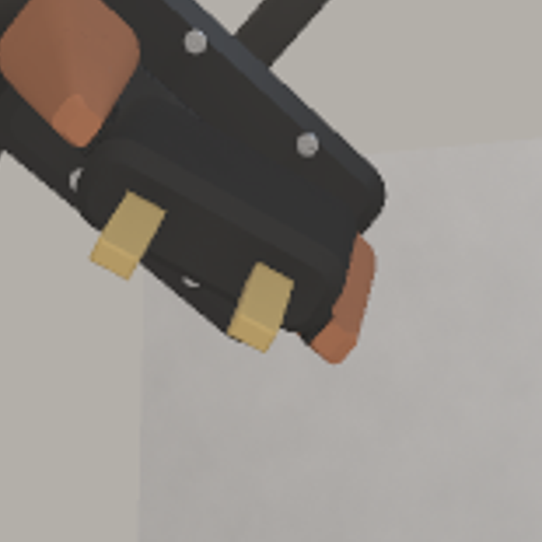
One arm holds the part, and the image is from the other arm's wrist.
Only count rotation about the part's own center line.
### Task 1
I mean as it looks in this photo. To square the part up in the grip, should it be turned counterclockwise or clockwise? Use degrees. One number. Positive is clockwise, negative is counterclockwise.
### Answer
14

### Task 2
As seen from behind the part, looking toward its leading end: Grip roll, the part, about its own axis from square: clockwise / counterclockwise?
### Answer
clockwise

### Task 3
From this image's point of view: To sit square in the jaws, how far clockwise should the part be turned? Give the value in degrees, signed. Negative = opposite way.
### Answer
14

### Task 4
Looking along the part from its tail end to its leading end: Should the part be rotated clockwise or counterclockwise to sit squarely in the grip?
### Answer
counterclockwise
